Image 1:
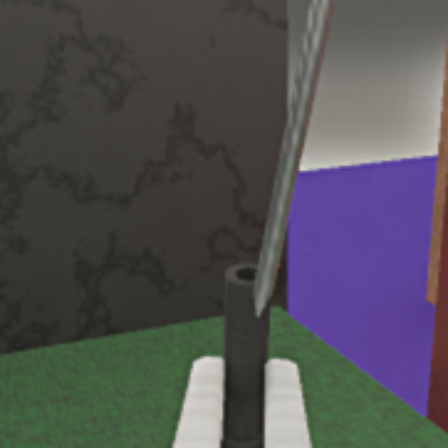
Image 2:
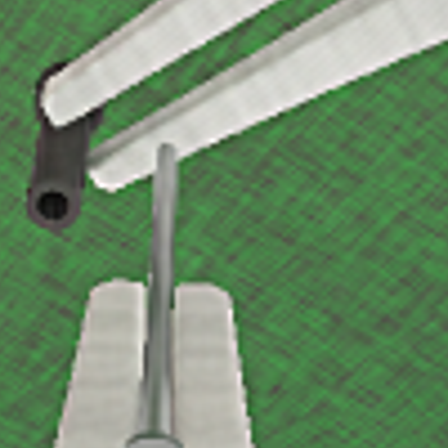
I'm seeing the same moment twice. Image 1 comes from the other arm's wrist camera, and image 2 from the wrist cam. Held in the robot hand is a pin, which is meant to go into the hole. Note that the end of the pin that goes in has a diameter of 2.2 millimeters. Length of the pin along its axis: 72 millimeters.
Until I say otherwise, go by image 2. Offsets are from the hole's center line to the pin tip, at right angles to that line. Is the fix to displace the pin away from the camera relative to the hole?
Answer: Yes

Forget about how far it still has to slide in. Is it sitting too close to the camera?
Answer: Yes

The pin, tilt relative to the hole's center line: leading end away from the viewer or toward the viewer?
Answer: away

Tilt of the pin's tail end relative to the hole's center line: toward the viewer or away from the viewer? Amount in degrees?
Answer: toward, 9°
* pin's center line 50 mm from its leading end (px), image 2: (159, 333)

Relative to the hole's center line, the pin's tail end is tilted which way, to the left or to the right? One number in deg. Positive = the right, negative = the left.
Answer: -1
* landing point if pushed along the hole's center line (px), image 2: (167, 132)

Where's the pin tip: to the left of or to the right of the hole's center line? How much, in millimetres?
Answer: right, 12.0 mm
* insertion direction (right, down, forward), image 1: [-0.03, 0.79, 0.61]
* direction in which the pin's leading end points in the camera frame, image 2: [0.03, -0.46, 0.89]
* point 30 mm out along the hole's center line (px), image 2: (29, 353)
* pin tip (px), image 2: (167, 143)
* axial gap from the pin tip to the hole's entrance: 2.9 mm
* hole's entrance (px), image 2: (53, 206)
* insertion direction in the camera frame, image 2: [0.03, -0.59, 0.81]
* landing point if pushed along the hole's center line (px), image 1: (256, 336)
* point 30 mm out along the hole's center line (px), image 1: (256, 36)
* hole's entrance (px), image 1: (248, 274)
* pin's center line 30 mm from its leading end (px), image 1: (311, 56)
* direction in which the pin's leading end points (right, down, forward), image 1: [-0.16, 0.72, 0.67]
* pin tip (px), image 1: (257, 315)

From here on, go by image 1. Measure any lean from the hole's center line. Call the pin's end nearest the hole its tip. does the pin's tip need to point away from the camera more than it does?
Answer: no

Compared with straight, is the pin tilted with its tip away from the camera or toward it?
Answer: It's tilted with its tip away from the camera.

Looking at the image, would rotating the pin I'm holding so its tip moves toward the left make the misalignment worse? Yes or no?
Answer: Yes

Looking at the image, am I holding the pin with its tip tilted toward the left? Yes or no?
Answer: Yes
